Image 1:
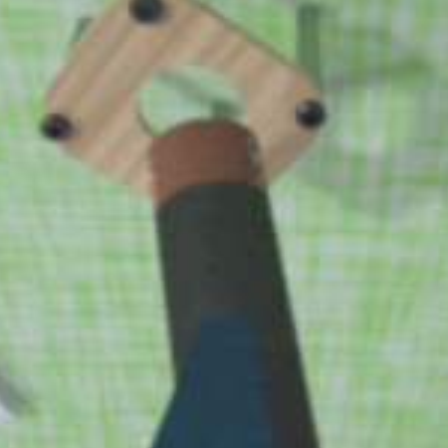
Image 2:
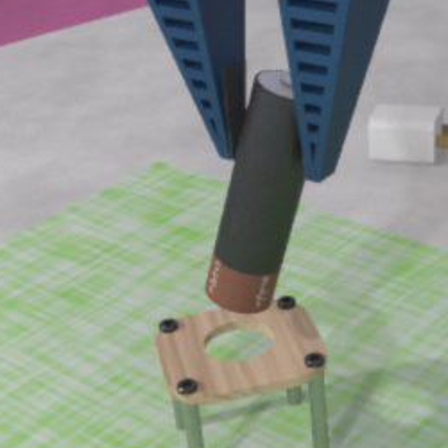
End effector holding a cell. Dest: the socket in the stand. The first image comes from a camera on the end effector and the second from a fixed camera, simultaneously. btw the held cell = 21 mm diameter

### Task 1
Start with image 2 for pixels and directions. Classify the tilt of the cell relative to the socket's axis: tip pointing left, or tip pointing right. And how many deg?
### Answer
left, 17 degrees

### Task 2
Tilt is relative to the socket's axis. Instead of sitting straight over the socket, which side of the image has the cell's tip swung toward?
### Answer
Left

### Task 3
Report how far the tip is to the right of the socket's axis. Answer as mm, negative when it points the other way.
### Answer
1.4

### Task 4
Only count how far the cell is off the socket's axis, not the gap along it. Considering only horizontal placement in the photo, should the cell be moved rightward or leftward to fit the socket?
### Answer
It should be moved leftward.

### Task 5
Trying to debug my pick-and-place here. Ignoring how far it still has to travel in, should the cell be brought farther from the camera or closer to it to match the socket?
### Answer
Closer

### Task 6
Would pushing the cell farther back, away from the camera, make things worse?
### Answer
Yes

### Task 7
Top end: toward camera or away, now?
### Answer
toward

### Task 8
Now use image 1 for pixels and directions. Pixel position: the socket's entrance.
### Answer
(191, 112)

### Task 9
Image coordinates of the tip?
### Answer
(203, 151)

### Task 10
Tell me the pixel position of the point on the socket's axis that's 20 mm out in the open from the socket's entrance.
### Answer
(183, 177)

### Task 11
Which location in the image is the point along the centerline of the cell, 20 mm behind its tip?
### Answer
(217, 242)

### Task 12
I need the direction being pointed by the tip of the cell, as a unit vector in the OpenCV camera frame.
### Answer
[-0.19, -0.84, 0.51]

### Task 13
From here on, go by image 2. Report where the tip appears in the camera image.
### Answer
(238, 295)

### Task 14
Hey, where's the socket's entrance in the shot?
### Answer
(238, 340)

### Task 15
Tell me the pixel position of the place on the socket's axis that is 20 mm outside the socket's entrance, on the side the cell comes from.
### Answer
(232, 284)

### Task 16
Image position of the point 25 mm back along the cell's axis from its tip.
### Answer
(256, 225)

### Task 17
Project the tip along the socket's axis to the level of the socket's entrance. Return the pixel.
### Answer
(242, 333)

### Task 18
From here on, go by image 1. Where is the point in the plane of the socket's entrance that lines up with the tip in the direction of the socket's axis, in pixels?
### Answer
(207, 106)
